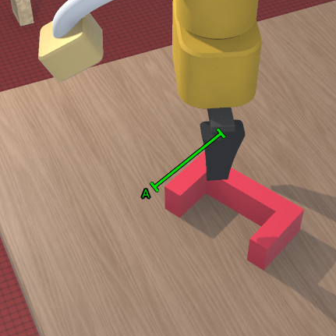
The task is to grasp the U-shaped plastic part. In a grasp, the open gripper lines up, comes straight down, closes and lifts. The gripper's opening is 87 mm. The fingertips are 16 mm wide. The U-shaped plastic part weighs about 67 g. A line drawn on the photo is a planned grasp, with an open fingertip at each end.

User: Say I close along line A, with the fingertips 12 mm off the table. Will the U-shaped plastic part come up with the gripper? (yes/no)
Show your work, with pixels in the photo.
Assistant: Open fingertips: (154, 186) and (221, 133)
Way in: clear.
Between the pads: nothing. They close 5 mm to the side of it.
Answer: no
